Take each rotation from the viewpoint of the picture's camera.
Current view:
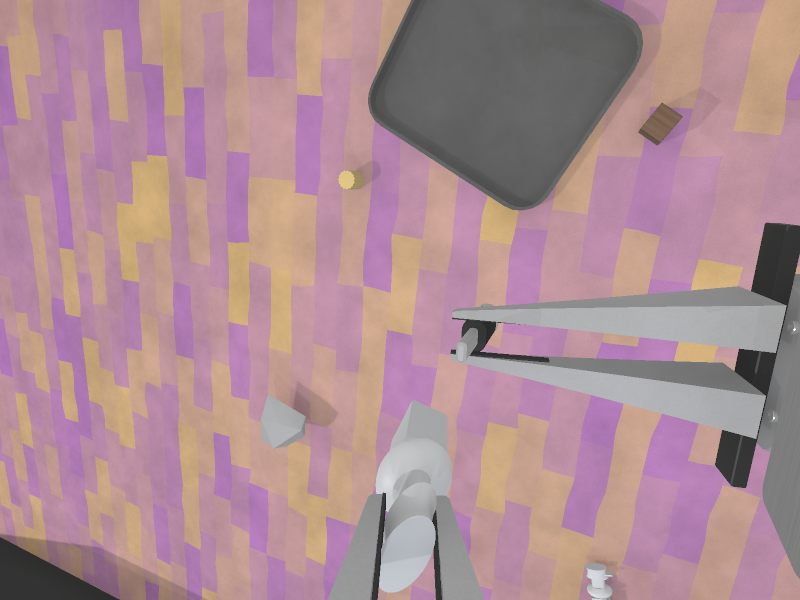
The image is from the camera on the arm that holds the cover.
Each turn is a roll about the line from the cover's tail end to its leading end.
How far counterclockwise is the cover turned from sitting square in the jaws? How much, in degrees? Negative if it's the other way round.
-23.6
